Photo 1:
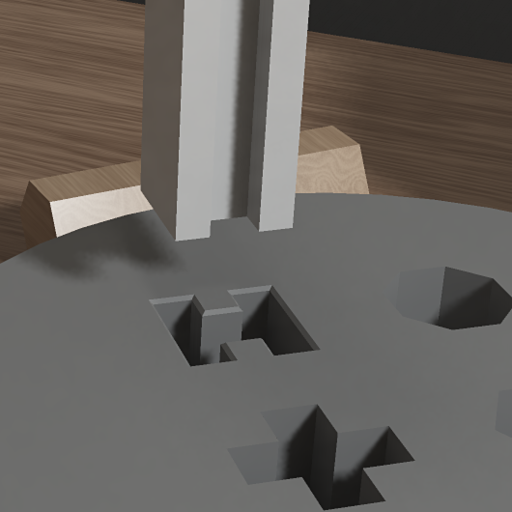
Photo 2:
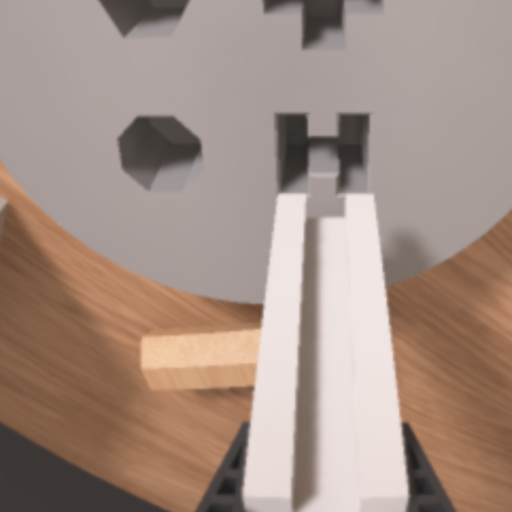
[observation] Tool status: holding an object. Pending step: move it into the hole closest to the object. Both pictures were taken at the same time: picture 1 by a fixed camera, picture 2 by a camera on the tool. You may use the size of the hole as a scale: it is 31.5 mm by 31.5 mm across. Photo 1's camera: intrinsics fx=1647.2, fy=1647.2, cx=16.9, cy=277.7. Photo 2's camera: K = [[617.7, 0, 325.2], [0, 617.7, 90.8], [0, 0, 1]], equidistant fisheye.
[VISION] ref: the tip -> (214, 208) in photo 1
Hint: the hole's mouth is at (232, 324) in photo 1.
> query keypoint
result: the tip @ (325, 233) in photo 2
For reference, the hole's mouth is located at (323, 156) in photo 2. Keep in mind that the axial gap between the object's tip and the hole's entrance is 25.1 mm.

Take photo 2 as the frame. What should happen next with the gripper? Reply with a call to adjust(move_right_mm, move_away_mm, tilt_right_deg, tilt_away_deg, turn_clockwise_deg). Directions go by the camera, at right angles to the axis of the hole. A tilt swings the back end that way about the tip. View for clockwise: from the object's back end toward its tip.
adjust(-0.9, -15.0, 0, -1, 0)
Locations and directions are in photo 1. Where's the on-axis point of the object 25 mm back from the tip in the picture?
(219, 115)
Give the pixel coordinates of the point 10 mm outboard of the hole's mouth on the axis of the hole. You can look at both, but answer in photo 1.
(234, 289)
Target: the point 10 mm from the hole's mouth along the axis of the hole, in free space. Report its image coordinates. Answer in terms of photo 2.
(323, 170)
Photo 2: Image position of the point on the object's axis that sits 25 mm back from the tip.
(325, 282)
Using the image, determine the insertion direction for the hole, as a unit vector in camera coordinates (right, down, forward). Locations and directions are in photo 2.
[0.00, -0.37, 0.93]
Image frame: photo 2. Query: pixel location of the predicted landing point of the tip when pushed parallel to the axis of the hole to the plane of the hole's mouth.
(325, 193)
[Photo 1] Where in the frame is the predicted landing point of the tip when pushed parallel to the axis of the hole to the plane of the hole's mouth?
(209, 295)
